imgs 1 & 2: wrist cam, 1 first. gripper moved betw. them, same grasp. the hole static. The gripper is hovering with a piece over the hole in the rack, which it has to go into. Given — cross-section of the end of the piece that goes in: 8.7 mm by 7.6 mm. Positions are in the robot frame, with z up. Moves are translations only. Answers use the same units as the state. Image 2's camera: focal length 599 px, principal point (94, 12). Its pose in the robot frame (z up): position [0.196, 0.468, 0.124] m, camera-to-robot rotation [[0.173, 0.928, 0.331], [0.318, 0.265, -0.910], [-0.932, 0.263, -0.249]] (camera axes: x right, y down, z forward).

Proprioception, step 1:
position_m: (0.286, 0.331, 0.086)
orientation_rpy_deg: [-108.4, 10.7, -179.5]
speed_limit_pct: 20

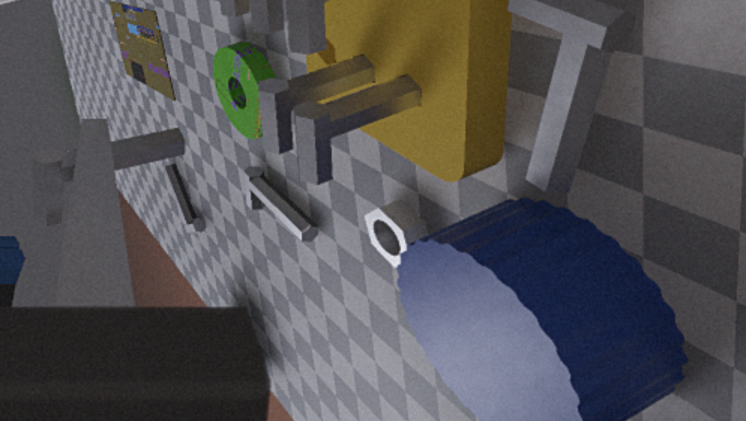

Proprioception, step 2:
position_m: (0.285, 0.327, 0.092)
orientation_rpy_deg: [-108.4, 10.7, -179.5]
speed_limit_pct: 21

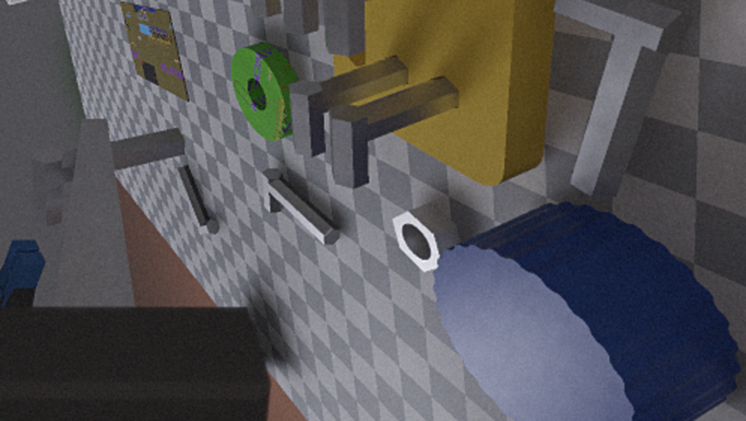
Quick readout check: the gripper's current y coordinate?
0.327
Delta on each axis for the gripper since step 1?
(-0.001, -0.004, 0.006)
